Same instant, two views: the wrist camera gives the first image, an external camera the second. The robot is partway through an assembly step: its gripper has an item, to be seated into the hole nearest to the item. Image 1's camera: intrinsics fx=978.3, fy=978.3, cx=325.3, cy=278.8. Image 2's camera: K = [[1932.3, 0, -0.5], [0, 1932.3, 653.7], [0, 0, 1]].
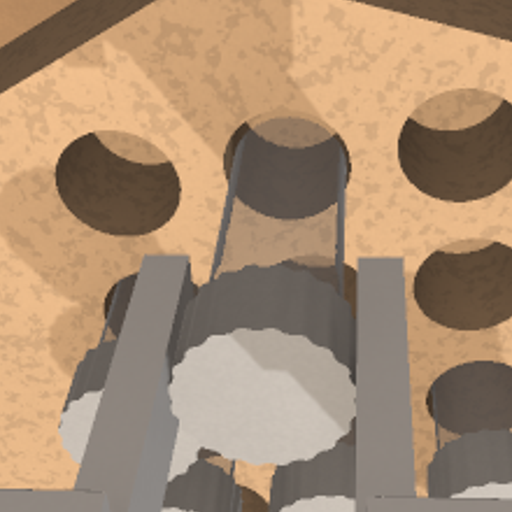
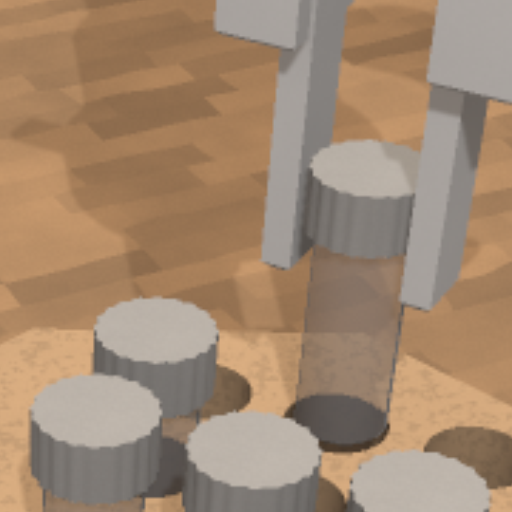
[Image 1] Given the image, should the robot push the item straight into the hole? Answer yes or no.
Yes. It's lined up and straight, so slide it straight in.
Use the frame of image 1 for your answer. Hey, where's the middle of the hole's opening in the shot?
[287, 166]
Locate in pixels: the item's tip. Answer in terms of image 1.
[290, 164]
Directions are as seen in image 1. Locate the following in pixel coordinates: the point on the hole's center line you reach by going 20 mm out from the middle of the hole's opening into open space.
[279, 233]
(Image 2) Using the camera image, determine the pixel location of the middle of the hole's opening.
[336, 422]
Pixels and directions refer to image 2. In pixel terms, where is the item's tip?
[340, 421]
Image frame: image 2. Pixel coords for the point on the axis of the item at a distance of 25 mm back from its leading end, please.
[353, 317]
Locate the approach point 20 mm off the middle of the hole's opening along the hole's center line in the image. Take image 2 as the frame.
[346, 341]
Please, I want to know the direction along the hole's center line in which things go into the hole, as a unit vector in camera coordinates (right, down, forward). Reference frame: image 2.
[0.01, 0.75, 0.66]
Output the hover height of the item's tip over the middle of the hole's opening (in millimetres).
0.2
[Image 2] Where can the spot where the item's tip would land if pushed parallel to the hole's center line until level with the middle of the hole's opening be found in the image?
[340, 422]
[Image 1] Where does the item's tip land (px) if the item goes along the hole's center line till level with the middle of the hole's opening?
[290, 163]
